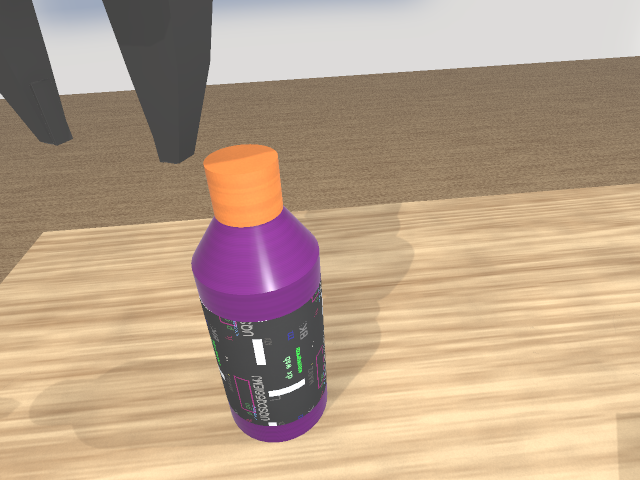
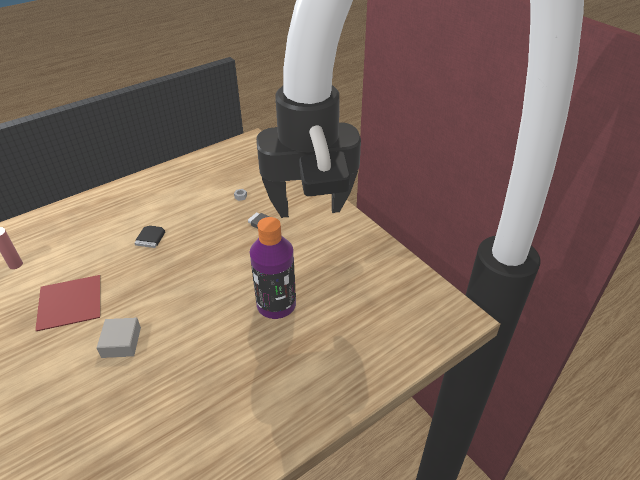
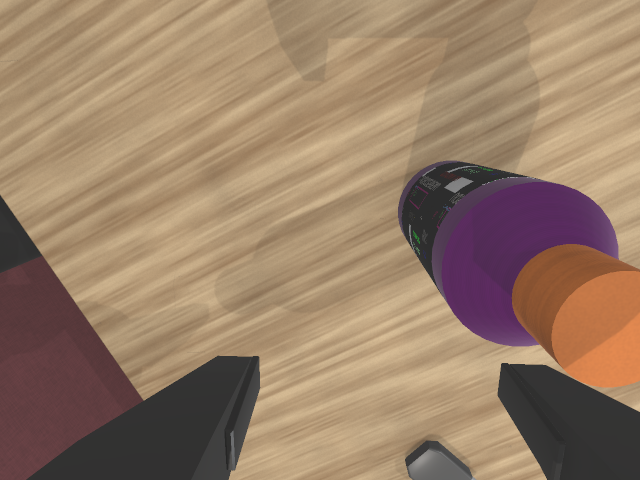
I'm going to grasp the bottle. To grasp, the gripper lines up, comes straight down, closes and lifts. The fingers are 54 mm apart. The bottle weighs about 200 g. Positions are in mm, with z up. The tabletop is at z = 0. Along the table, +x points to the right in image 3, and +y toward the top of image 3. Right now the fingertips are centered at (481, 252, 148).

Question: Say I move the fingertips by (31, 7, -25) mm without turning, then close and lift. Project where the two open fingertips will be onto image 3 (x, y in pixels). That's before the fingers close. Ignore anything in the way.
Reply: (386, 304) and (584, 309)

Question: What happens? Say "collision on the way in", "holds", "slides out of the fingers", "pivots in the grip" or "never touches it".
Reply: collision on the way in

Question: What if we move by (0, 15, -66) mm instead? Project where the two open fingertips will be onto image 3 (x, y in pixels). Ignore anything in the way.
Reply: (290, 237) and (436, 239)

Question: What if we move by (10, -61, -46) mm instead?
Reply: (314, 449) and (461, 455)

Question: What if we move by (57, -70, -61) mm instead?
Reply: (433, 444) and (569, 449)
